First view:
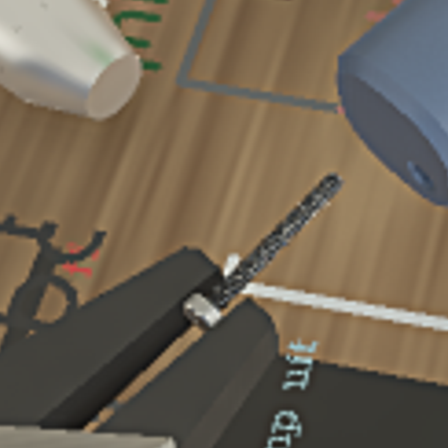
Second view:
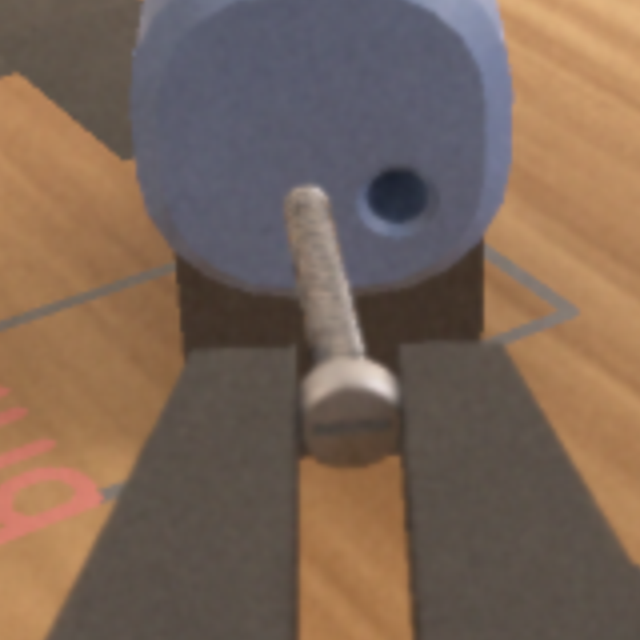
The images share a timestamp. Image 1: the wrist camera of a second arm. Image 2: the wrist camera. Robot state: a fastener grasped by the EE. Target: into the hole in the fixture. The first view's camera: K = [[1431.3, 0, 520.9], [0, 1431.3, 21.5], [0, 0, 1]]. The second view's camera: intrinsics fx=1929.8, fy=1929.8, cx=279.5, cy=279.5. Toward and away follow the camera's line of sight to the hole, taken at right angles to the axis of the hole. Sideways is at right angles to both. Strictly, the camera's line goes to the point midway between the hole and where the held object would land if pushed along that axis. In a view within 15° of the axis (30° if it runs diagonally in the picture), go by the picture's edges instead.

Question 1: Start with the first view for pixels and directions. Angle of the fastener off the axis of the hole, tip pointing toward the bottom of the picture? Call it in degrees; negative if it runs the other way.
-3
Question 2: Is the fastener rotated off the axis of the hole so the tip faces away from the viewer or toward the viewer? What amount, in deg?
Away, 6 degrees
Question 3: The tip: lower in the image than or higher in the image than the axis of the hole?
Higher
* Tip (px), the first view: [336, 179]
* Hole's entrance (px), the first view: [421, 177]
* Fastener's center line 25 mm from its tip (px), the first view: [207, 311]
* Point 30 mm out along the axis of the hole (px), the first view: [262, 326]
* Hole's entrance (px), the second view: [398, 201]
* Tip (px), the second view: [305, 205]
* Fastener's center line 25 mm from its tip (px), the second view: [348, 409]
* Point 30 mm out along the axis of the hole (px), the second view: [419, 462]
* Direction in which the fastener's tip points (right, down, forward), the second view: [-0.08, -0.46, 0.88]
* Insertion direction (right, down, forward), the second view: [0.01, -0.53, 0.85]
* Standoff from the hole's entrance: 9.8 mm
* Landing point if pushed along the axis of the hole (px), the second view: [305, 135]
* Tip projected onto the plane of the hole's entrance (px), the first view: [387, 133]
